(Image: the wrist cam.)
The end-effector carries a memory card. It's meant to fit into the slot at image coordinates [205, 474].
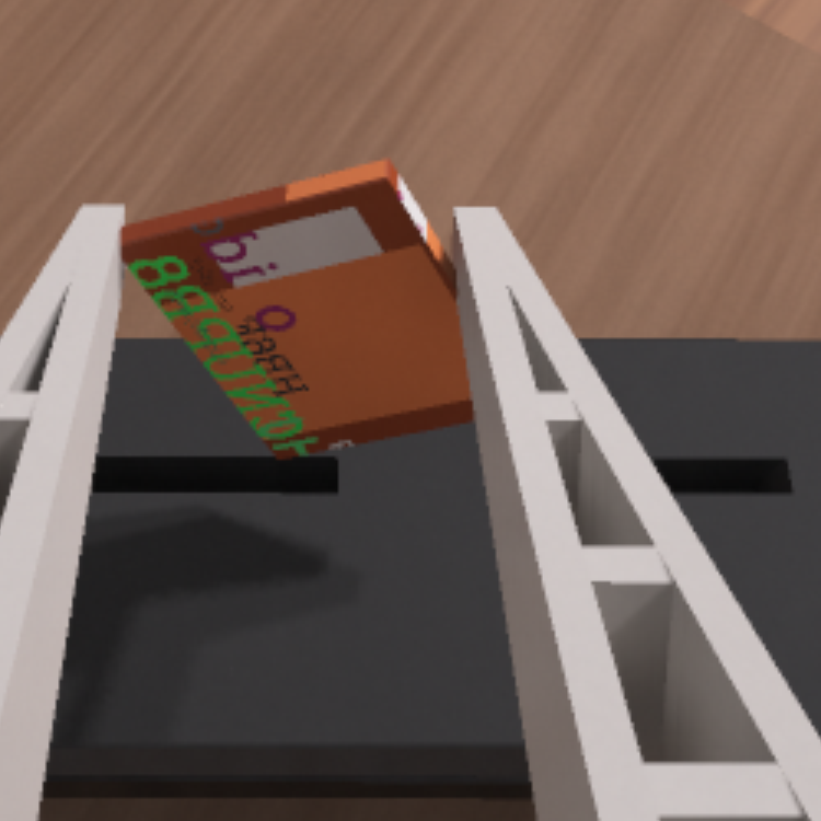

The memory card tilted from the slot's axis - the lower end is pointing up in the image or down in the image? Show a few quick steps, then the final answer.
Lower end at (401,426)
30 mm back along its center line: (257,218)
If it were straight, that would be at (425,314)
The difference has a component of 116.0 px up in the image
At about 12.91 px/mm, that's 116.0 / 12.91 = 9.0 mm
Its tail end leans asin(9.0 / 30) = 17° that way, so its lower end points down in the image
Answer: Down
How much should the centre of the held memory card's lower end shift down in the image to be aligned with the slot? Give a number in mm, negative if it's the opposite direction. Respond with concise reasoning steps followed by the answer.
Lower end at (401,426), slot at (205,474)
Gap along the axis ≈ 12.8 mm
Pushed straight in, it lands at (393,462)
Its miss has a component of 11.7 px up in the image
Scale that way ≈ 11.17 px/mm
Offset = 11.7 / 11.17 = 1.0 mm
Answer: 1.0
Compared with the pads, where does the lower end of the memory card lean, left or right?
Right
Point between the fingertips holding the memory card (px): (288,236)
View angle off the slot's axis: 13 degrees
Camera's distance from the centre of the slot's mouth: 16.0 cm
